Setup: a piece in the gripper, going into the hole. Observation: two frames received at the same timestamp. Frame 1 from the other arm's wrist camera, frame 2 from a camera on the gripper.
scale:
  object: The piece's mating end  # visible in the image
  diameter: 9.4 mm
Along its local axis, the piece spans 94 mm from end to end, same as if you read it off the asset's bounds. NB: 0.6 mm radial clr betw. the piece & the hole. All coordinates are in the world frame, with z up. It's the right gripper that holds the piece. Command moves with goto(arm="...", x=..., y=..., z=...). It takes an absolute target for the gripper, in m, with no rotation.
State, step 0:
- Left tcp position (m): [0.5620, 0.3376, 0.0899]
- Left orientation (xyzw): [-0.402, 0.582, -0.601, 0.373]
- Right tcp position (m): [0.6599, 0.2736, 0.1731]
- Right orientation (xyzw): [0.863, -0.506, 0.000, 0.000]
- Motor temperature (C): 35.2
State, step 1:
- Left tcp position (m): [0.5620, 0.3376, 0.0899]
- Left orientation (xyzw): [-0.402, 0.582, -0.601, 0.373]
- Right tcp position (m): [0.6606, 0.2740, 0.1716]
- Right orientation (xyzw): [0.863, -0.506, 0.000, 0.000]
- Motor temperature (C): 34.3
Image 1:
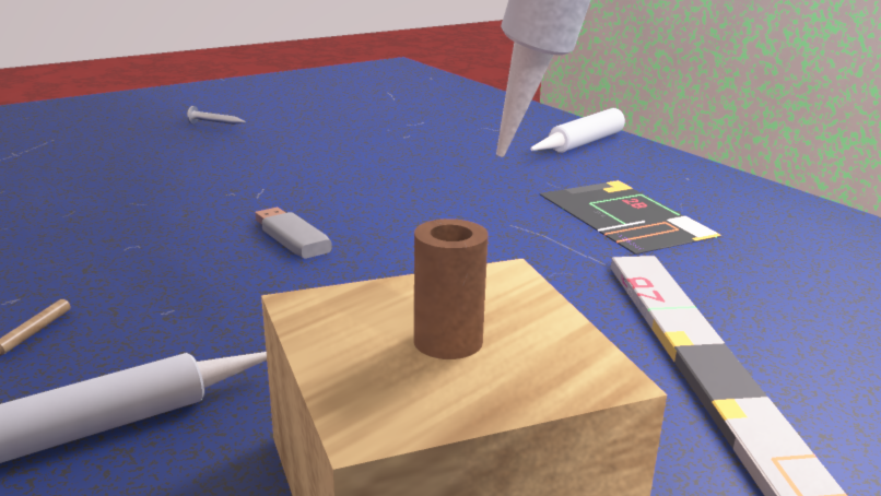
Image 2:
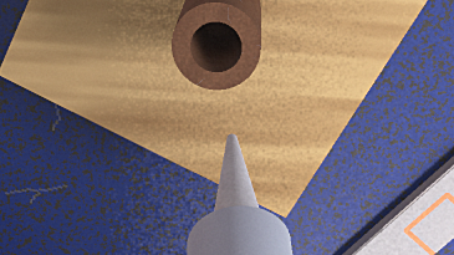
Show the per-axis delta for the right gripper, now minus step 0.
[0.0007, 0.0004, -0.0015]

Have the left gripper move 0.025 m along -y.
goto(arm="left", x=0.5620, y=0.3126, z=0.0899)
